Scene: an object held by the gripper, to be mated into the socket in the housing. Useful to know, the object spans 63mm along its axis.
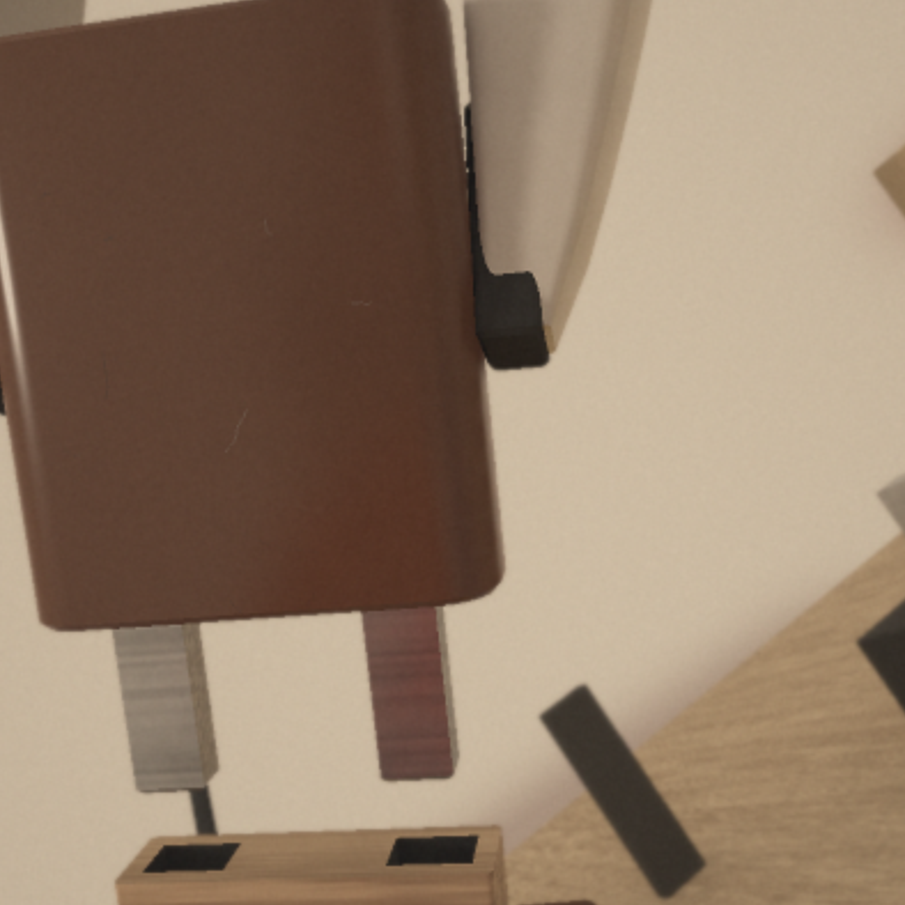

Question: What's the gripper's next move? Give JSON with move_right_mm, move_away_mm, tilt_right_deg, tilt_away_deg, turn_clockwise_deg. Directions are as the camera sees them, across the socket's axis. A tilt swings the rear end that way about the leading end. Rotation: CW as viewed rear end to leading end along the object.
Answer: {"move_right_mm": 0.3, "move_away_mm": -0.1, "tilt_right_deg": 0, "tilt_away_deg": 0, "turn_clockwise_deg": 0}
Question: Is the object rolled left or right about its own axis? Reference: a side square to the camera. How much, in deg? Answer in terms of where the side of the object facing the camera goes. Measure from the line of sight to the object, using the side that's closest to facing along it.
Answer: left, 18°
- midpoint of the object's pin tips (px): [298, 779]
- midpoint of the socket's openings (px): [311, 853]
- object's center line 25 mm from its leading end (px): [262, 499]
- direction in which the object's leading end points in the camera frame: [0.10, 0.98, 0.14]
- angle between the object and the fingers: 20°
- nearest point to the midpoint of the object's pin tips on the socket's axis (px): [301, 779]
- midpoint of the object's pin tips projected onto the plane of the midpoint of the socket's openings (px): [307, 853]
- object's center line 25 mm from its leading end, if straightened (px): [264, 499]
